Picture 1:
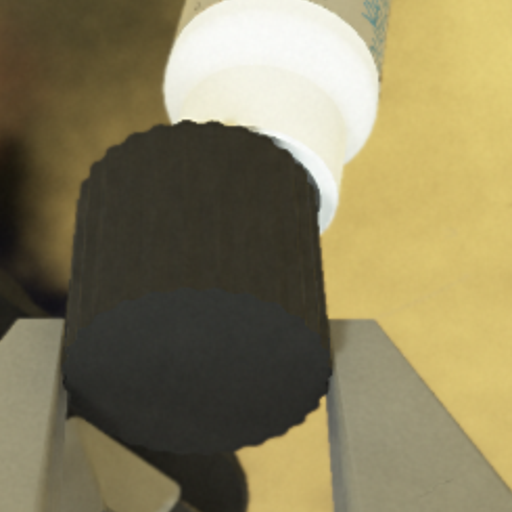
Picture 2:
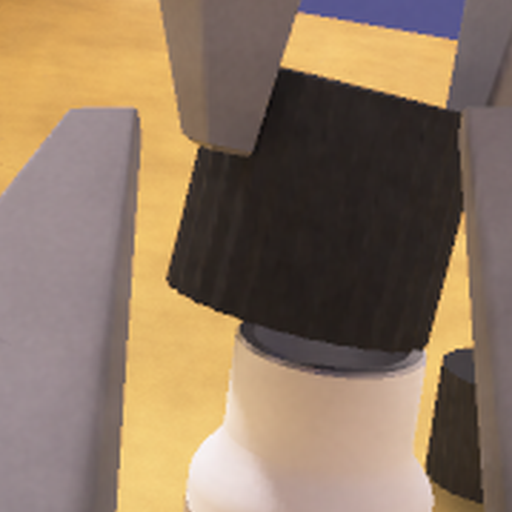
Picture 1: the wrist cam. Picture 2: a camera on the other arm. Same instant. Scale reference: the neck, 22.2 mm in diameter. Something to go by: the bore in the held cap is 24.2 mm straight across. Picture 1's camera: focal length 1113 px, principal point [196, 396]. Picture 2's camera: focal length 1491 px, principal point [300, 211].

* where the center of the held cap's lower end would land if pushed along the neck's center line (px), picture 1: [202, 192]
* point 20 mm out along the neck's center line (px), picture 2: [355, 170]
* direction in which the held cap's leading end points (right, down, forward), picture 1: [0.00, -0.80, 0.60]
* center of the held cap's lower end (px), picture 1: [196, 215]
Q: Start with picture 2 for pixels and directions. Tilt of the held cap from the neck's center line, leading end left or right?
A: left
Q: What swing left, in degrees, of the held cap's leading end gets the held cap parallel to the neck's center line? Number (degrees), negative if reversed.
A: -6
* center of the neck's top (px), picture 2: [331, 339]
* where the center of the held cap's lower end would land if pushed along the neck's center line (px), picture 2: [292, 345]
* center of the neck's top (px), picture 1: [249, 196]
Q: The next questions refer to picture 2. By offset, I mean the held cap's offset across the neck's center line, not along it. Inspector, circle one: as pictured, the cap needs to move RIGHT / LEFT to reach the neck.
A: Right
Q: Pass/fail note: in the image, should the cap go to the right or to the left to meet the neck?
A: To the right
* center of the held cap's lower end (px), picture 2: [296, 310]
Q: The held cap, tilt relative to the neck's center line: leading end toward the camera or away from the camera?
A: toward
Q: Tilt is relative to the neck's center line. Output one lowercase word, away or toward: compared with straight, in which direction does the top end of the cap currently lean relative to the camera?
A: away
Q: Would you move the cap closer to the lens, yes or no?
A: No
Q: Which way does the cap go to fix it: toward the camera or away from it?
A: Away from the camera, 4.1 mm.
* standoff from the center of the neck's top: 4.1 mm
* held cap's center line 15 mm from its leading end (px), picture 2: [330, 181]
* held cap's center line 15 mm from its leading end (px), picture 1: [196, 306]
